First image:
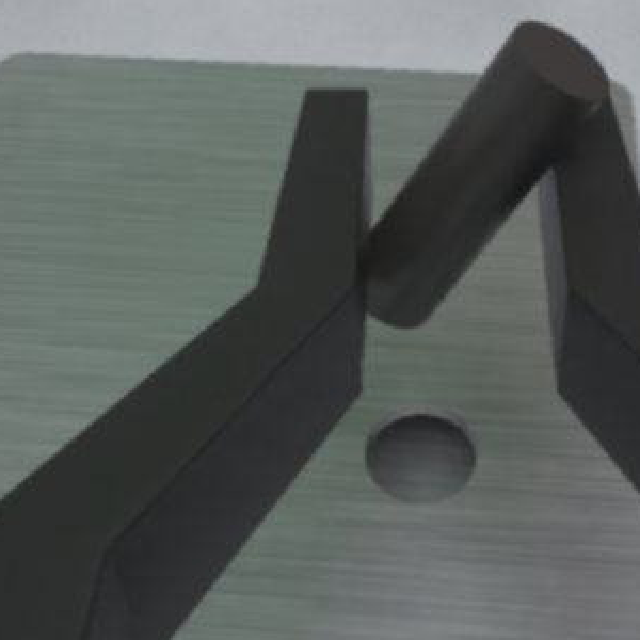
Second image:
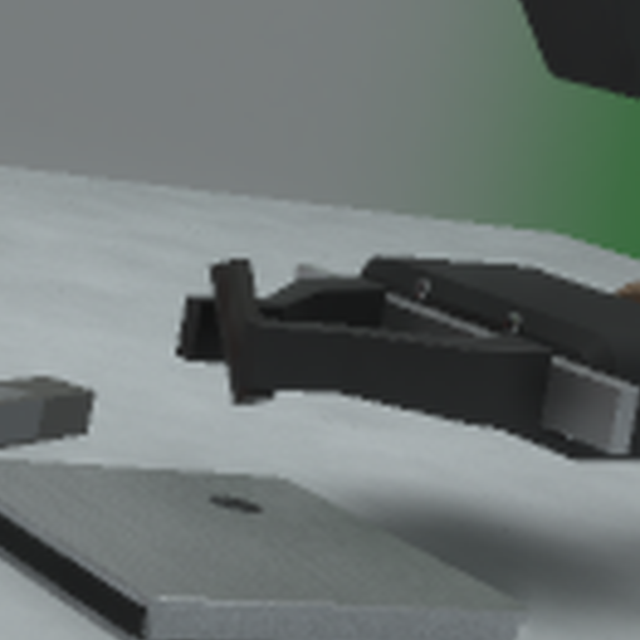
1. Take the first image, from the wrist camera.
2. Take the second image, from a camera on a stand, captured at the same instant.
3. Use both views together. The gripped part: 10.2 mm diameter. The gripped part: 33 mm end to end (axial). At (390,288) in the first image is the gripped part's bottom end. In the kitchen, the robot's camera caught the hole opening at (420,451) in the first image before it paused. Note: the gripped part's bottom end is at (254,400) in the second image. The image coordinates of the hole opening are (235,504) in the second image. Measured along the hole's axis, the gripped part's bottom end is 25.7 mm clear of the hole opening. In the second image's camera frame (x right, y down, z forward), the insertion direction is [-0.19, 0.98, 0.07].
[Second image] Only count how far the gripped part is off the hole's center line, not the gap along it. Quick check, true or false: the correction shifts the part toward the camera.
False

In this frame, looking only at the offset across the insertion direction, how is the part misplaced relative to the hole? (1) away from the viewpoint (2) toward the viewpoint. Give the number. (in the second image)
2

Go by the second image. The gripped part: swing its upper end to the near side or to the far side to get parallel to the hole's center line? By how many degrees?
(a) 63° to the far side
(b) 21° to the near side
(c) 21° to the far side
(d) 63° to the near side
b

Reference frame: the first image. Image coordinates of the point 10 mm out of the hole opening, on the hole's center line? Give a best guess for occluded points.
(420,401)

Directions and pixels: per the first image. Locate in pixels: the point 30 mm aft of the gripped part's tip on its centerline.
(545,82)

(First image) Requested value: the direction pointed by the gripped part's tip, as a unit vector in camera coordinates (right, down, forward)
[-0.48, 0.71, 0.51]

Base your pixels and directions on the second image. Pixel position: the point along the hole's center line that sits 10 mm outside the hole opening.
(243,463)

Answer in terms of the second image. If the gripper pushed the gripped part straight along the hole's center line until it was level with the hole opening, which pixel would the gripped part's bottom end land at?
(233,507)

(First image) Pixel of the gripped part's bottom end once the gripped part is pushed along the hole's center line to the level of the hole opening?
(395,428)
